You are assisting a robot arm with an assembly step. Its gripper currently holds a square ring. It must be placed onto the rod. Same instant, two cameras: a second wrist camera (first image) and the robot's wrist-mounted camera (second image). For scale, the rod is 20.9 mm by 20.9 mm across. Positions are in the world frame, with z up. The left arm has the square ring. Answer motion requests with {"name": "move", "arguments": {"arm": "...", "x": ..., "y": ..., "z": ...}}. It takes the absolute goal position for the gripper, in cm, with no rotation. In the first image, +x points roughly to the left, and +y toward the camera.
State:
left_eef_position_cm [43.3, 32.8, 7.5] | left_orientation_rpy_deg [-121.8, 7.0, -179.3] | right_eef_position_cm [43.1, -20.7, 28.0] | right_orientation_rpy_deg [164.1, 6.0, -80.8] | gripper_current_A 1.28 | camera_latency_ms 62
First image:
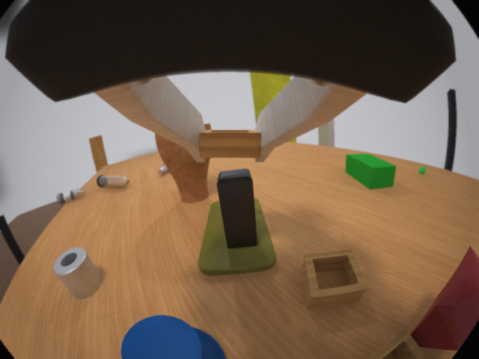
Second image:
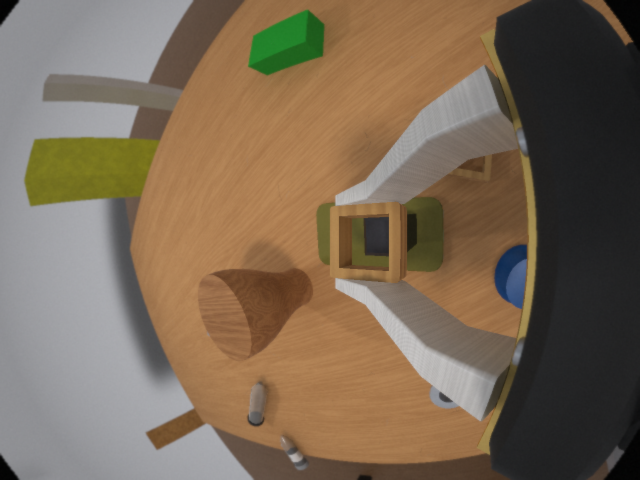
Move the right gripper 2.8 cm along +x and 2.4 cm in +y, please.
{"name": "move", "arguments": {"arm": "right", "x": 45.9, "y": -18.3, "z": 28.0}}

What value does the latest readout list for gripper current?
1.28 A
